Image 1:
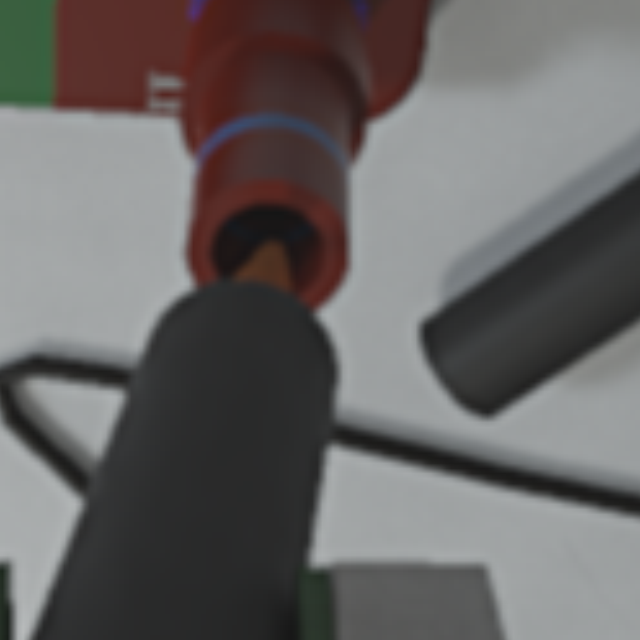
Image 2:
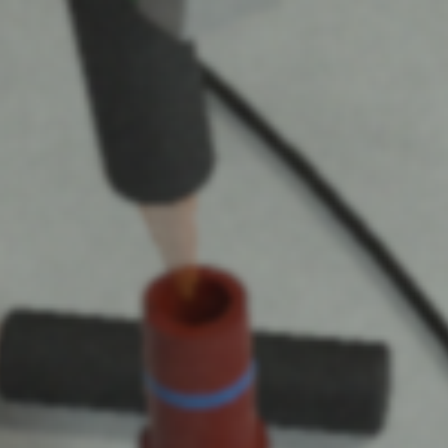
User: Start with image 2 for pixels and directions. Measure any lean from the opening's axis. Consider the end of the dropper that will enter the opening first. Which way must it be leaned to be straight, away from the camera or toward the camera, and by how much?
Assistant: Toward the camera, 9°
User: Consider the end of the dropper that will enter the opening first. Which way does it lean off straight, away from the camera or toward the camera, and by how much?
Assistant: Away from the camera, 9°
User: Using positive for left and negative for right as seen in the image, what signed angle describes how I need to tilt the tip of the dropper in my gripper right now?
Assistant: 5°
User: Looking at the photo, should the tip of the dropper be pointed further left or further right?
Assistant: It should be pointed further left.
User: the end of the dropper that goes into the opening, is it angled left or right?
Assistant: right
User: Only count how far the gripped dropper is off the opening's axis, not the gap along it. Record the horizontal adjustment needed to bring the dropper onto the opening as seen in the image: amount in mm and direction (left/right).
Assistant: 1.1 mm right
